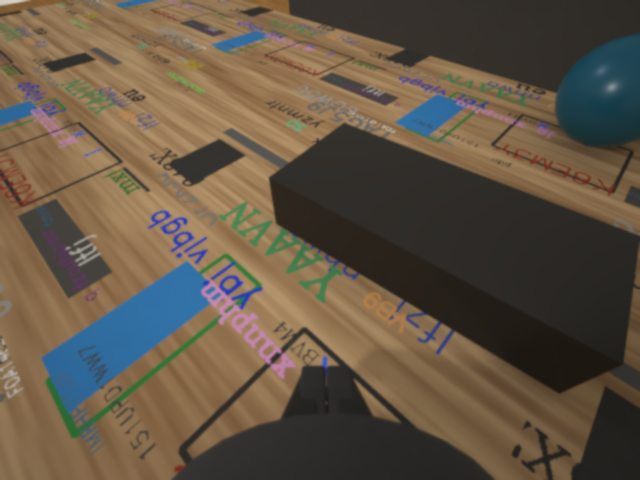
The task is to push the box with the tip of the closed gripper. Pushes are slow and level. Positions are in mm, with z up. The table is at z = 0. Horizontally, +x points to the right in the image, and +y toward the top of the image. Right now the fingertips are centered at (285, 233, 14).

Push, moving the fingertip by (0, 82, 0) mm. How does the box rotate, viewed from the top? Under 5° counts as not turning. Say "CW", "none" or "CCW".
CW
